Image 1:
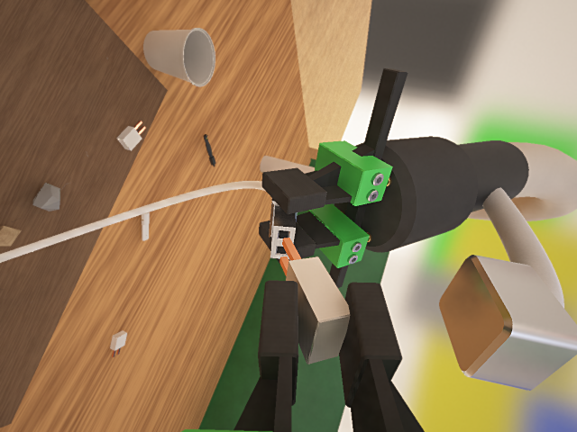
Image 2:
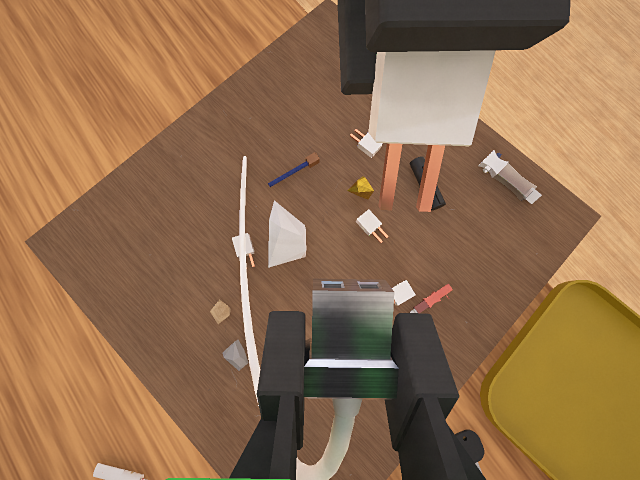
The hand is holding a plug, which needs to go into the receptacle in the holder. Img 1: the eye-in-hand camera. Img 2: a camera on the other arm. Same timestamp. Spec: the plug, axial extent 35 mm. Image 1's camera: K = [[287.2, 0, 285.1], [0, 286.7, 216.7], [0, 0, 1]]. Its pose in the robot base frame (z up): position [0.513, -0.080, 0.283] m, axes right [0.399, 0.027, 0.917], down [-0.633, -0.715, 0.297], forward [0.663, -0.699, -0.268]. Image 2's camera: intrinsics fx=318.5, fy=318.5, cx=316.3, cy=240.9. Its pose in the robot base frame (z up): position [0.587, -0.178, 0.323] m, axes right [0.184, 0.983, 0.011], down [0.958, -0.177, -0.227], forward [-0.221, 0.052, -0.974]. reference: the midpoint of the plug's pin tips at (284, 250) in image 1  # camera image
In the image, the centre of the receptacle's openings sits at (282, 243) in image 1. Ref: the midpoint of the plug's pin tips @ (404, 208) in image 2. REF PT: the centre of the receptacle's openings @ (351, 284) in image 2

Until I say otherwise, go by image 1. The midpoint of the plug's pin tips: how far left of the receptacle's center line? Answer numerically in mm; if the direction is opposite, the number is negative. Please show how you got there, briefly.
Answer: Leading end at (284, 250), receptacle at (282, 243)
Gap along the axis ≈ 16.7 mm
Pushed straight in, it lands at (284, 222)
Its miss has a component of 1.9 px right
Scale that way ≈ 2.53 px/mm
Offset = 1.9 / 2.53 = 0.8 mm
=> -0.8

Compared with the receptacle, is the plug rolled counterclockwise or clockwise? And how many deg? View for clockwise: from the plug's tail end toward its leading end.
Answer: 0 deg

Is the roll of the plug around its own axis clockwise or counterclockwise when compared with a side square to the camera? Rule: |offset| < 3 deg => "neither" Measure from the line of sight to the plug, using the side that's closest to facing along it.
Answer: Clockwise

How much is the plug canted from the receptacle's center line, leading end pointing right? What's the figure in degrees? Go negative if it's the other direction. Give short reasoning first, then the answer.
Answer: Leading end at (284, 250)
30 mm back along its center line: (321, 324)
If it were straight, that would be at (284, 328)
The difference has a component of 37.7 px right
At about 3.97 px/mm, that's 37.7 / 3.97 = 9.5 mm
Its tail end leans asin(9.5 / 30) = 18° that way, so its leading end points left
=> -18

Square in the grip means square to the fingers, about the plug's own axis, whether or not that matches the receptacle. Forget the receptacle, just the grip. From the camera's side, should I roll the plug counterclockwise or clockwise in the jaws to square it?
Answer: counterclockwise

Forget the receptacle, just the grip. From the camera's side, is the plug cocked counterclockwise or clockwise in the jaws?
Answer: clockwise

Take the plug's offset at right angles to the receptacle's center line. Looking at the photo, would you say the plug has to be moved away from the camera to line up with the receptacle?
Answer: Yes
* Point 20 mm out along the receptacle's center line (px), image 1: (282, 279)
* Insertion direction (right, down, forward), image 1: [0.00, -0.55, 0.83]
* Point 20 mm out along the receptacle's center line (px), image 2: (354, 191)
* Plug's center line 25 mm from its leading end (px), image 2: (427, 73)
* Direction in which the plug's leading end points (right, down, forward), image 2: [-0.04, 0.88, 0.47]
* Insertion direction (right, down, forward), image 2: [-0.02, 0.99, 0.17]
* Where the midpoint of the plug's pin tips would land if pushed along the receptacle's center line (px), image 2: (399, 285)
